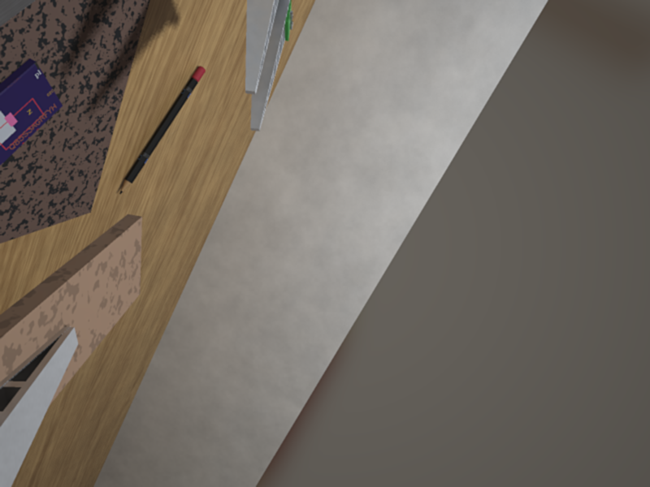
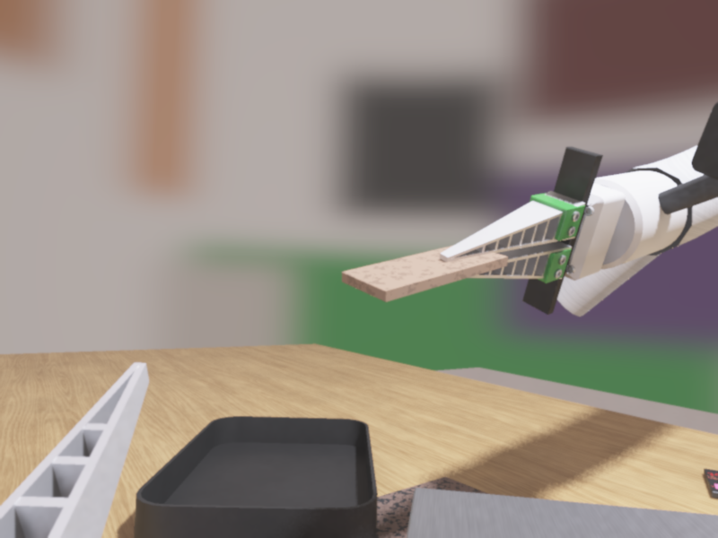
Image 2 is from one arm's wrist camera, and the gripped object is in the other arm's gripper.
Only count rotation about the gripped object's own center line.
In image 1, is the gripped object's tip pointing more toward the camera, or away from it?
away

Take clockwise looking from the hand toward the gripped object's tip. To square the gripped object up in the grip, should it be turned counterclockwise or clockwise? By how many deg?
counterclockwise, 9.5 degrees
